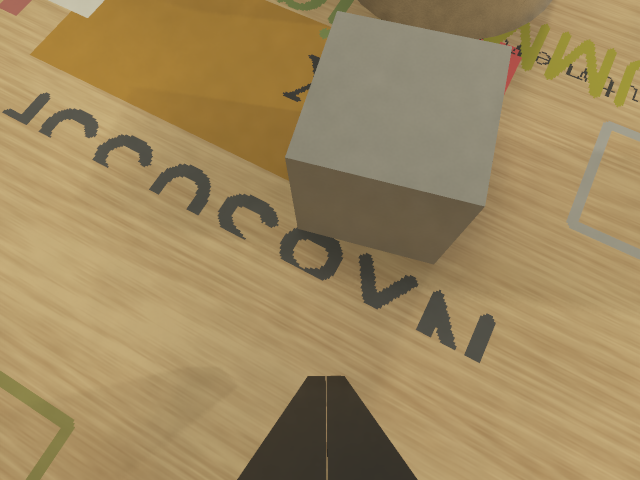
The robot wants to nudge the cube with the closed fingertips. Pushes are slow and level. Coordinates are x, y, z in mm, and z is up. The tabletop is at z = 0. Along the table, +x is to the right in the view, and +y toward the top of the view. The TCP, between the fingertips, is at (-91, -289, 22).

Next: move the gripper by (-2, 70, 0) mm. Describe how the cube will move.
It slides, and turns clockwise by about 30° (seen from above).

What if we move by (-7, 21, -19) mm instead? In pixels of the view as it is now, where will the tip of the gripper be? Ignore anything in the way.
(304, 315)
